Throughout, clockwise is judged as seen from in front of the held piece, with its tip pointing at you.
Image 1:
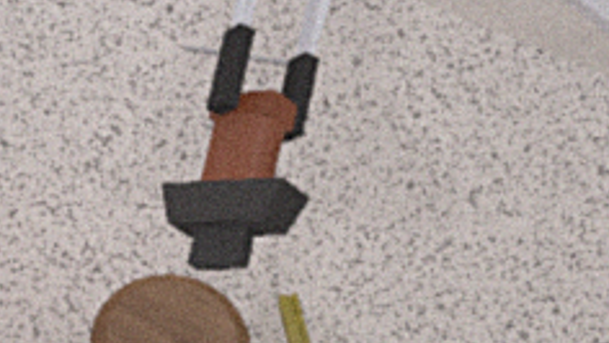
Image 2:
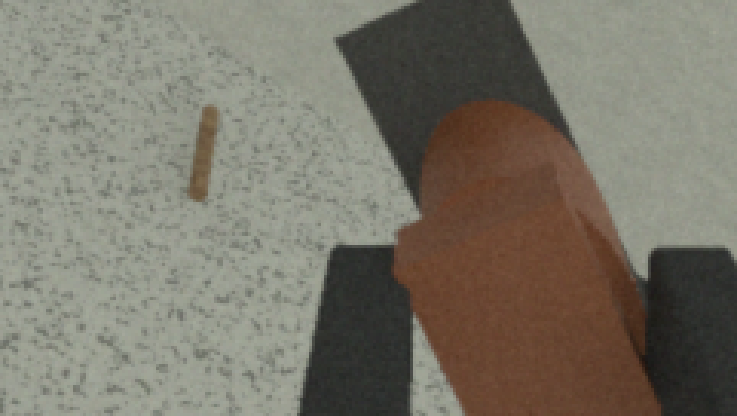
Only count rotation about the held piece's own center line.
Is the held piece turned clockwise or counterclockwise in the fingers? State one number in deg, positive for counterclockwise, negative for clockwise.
-26

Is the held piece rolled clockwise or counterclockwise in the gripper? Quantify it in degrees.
clockwise, 26°
